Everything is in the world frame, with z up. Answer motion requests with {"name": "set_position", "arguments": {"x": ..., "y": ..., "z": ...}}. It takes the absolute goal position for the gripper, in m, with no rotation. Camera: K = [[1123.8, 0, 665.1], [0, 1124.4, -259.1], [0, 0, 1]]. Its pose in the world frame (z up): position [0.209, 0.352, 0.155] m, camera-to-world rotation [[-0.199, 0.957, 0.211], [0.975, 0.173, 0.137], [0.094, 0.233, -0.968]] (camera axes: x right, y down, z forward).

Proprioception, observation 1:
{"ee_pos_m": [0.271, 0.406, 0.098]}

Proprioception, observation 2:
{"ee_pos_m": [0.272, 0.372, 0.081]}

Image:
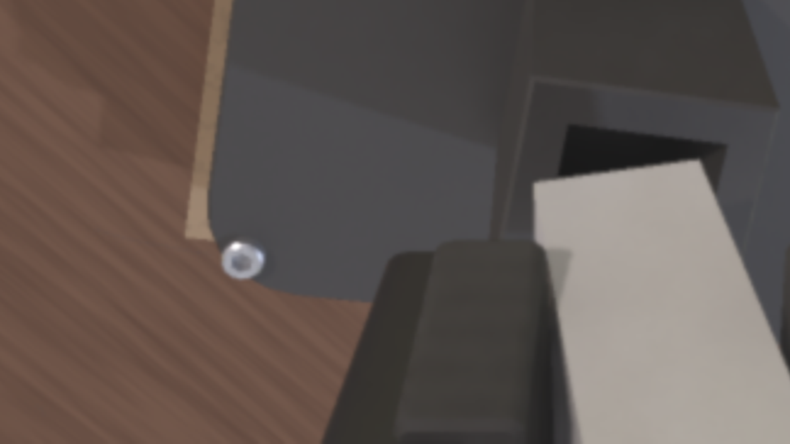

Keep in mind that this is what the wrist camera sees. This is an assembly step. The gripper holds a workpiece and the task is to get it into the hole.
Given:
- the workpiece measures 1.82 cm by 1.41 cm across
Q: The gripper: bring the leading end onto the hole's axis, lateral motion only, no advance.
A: {"name": "set_position", "arguments": {"x": 0.275, "y": 0.374, "z": 0.081}}
